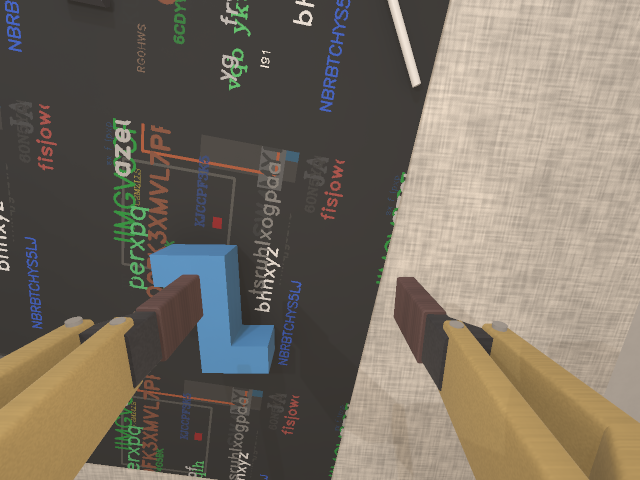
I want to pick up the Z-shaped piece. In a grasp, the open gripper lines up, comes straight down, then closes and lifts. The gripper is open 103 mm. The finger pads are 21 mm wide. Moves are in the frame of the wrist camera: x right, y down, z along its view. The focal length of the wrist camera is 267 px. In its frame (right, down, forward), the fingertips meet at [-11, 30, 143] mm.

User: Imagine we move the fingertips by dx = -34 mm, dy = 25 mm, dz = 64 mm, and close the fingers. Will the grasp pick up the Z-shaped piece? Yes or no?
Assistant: Yes

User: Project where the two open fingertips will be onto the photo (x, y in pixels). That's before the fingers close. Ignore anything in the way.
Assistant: [194, 310] and [327, 311]

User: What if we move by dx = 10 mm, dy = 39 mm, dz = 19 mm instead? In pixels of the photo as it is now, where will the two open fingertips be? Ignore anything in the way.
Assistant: [232, 354] and [403, 356]
